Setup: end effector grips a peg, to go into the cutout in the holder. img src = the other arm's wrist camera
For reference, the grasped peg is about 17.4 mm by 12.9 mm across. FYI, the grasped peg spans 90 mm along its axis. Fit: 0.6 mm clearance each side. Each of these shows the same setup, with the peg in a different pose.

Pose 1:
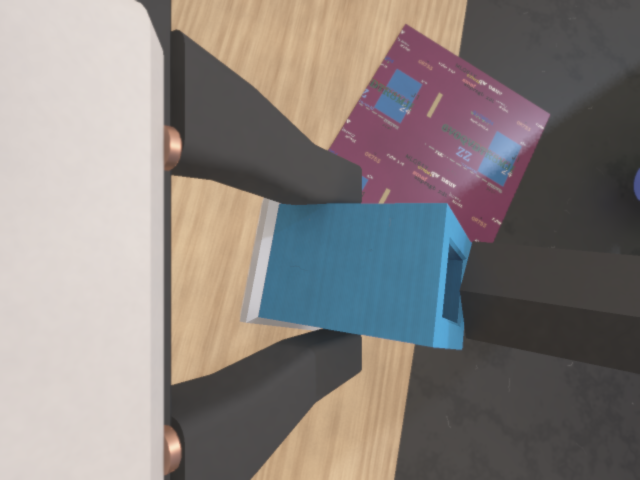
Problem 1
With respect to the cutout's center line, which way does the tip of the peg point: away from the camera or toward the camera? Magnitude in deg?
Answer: 1° away
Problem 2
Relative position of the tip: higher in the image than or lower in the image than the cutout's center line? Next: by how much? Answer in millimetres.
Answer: 0.8 mm lower
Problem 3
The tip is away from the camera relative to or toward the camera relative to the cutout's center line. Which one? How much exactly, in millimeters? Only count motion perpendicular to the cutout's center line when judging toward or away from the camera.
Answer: 5.7 mm away
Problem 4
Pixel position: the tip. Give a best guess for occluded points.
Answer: x=469, y=290

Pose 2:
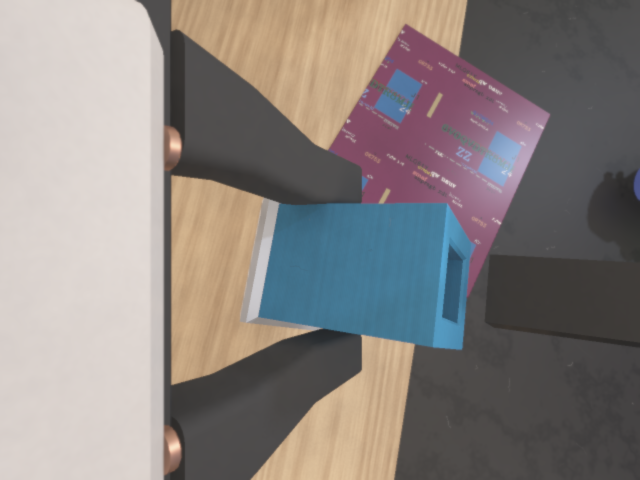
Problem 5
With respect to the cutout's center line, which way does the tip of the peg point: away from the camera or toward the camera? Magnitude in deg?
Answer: 0°
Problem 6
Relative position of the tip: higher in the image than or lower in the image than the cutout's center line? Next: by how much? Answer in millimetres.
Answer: 0.9 mm lower
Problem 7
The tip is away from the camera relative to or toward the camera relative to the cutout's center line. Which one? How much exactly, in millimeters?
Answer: 5.8 mm away
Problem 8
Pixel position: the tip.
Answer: x=491, y=293

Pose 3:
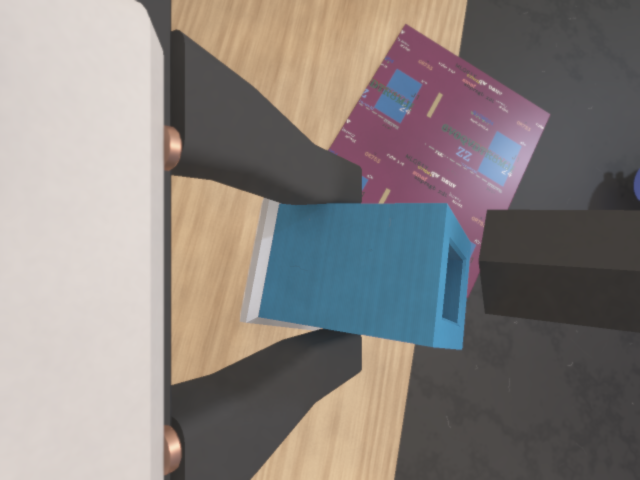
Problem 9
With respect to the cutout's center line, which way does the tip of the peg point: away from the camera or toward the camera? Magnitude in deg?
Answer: 0°
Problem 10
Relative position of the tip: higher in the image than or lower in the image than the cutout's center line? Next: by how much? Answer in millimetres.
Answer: 5.0 mm higher
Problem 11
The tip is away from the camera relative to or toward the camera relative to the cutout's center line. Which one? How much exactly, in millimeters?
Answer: 1.8 mm away
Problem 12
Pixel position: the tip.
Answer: x=485, y=263

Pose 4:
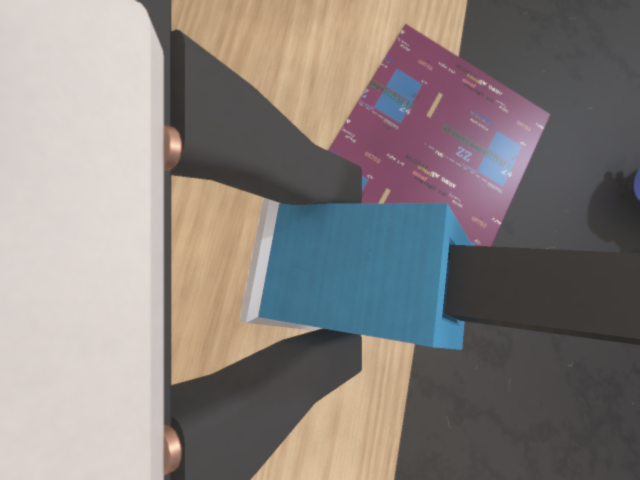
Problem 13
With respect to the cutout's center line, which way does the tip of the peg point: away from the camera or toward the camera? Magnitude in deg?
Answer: 0°
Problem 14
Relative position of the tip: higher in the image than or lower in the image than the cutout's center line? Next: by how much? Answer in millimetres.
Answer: 0.0 mm
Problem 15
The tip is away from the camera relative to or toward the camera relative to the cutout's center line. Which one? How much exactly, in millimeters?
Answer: 0.0 mm
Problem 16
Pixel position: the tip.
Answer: x=456, y=285
